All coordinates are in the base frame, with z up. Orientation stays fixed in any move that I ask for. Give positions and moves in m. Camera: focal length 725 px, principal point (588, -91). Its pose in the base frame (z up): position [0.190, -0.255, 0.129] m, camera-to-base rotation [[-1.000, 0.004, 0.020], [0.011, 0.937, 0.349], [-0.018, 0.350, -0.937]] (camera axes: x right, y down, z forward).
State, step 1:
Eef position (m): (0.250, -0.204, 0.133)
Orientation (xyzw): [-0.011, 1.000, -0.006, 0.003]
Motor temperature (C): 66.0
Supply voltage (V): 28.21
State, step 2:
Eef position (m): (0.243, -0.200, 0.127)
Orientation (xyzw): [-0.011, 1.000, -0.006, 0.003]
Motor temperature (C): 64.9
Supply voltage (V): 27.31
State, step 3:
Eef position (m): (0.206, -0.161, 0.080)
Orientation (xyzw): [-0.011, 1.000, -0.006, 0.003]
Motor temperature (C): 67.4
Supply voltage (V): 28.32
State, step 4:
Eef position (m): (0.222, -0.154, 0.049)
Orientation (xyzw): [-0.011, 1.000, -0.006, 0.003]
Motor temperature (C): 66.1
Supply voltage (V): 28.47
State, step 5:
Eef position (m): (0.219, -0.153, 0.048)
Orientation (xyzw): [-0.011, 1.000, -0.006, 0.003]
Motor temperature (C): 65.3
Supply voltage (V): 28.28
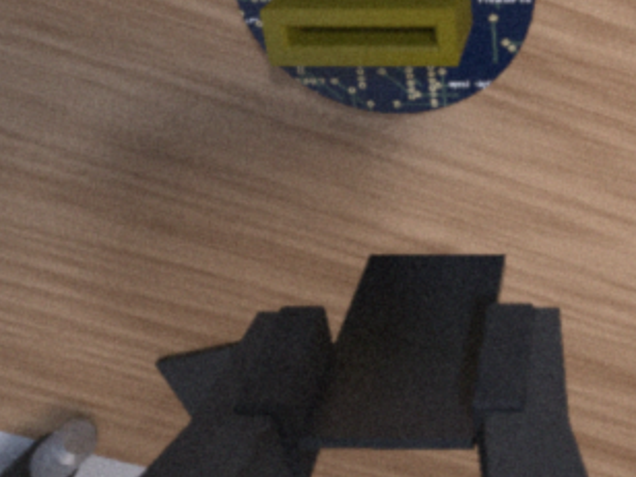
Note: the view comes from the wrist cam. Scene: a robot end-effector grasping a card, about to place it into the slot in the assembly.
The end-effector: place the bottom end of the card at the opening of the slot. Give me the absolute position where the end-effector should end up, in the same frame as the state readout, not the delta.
(0.231, -0.191, 0.037)
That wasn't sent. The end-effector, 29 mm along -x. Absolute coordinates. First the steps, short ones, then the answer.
Now at (0.219, -0.153, 0.048)
Move by (-0.029, 0.000, 0.000)
x: 0.219 - 0.029 = 0.190
y: -0.153 + 0.000 = -0.153
z: 0.048 + 0.000 = 0.048
Answer: (0.190, -0.153, 0.048)
